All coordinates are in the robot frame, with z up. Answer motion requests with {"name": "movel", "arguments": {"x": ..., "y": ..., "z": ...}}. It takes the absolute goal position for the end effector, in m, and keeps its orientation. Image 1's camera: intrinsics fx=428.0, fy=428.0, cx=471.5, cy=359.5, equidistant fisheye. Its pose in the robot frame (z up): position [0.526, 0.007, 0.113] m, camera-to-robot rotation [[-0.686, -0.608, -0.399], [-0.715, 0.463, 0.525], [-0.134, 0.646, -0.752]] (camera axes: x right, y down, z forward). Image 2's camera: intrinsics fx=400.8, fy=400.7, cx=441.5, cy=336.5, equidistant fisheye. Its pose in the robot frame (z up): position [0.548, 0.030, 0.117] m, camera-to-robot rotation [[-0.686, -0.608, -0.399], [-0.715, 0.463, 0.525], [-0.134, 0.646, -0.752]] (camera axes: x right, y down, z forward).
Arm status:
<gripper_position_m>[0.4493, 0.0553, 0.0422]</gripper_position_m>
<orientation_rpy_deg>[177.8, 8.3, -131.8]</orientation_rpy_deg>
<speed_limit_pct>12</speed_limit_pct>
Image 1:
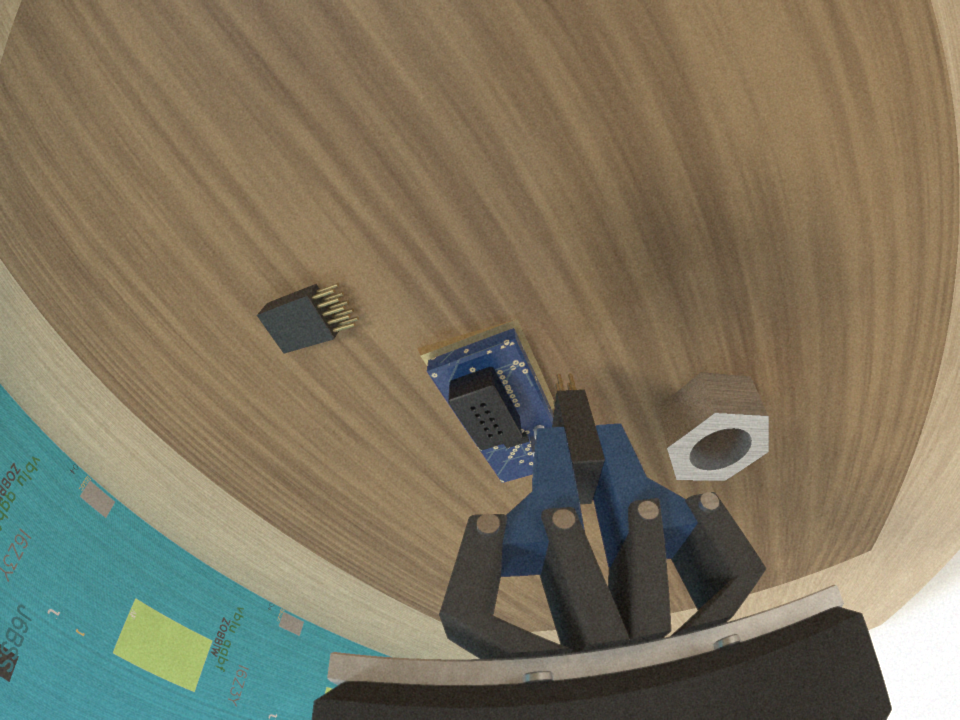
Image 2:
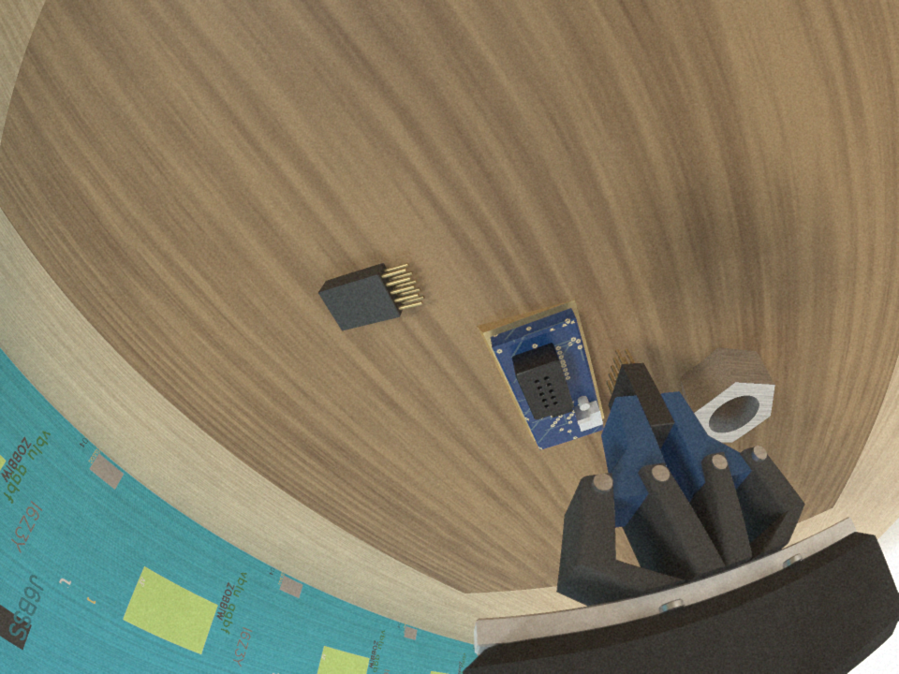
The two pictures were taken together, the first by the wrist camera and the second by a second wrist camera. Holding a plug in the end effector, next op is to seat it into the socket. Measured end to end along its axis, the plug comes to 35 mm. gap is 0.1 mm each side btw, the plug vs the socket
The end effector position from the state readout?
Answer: [0.4493, 0.0553, 0.0422]
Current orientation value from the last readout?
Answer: [177.8, 8.3, -131.8]
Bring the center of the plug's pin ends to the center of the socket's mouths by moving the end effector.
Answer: {"name": "movel", "arguments": {"x": 0.4547, "y": 0.0814, "z": 0.0439}}
